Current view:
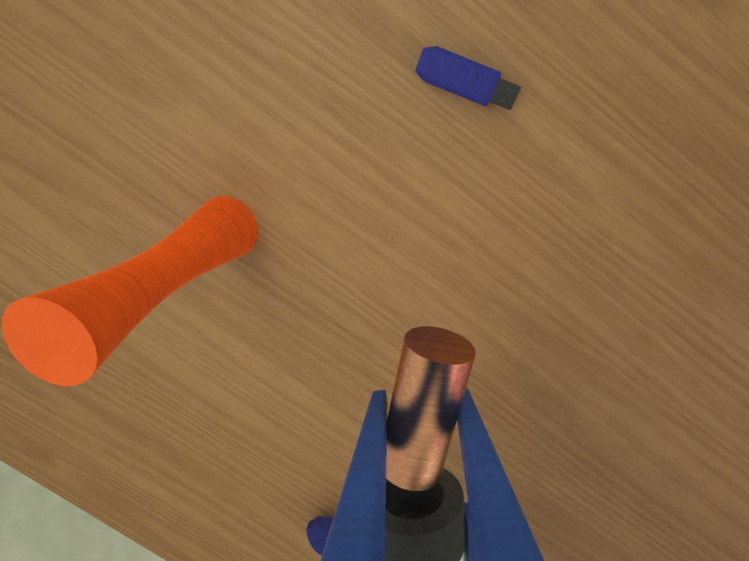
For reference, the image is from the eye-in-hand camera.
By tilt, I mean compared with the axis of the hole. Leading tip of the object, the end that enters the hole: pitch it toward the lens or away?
Toward the lens
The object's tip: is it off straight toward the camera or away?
Away, by 6°.
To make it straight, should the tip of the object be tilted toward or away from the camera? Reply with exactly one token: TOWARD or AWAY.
TOWARD
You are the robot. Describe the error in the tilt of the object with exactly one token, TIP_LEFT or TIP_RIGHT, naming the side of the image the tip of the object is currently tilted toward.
TIP_LEFT
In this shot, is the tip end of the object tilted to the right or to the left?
It's tilted to the left.
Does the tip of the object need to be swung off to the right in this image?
Yes.
